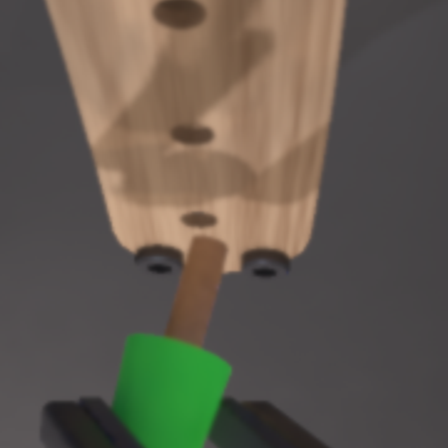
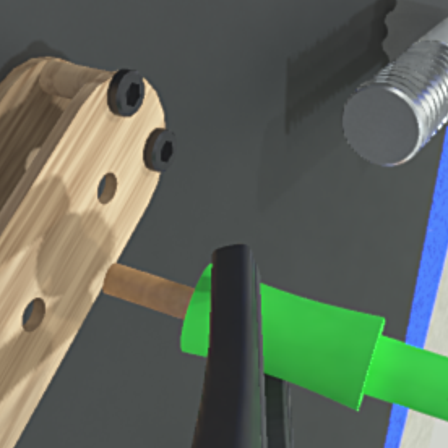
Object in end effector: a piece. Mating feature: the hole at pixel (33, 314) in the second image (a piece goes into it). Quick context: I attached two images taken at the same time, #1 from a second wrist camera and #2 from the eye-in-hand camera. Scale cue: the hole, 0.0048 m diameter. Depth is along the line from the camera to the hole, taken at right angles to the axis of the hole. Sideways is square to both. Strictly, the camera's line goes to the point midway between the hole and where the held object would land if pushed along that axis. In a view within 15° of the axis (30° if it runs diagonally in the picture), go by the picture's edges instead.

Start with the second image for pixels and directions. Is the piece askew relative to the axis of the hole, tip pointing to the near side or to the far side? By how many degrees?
14° to the near side
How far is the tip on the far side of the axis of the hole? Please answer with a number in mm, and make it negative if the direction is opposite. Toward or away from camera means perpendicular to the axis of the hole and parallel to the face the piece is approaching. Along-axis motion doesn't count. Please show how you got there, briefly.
The second image: tip at (109, 277), hole at (33, 314)
The first image: tip at (210, 242), hole at (192, 134)
Let g be the gap along the axis, d the offset away from the second image's camera, and s the offset downward in the second image
s ≈ -7.7 mm
In the second image it looks 7.2 mm out along the axis: 0.81 g + 0.58 d + 0.02 s = 7.2
In the first image it looks 2.1 mm across the axis (right is positive): -0.95 d - 0.32 s = 2.1
Solving: g = 8.8 mm, d = 0.4 mm
Answer: 0.4
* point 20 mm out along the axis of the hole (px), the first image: (188, 318)
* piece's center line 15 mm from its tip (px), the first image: (172, 376)
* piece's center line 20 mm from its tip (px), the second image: (253, 325)
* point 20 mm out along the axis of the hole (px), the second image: (159, 360)
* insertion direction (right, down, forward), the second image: [-0.88, -0.21, 0.43]
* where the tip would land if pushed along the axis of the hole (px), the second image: (56, 260)
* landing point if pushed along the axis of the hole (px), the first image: (211, 169)
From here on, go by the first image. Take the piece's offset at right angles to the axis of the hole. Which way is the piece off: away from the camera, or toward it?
away
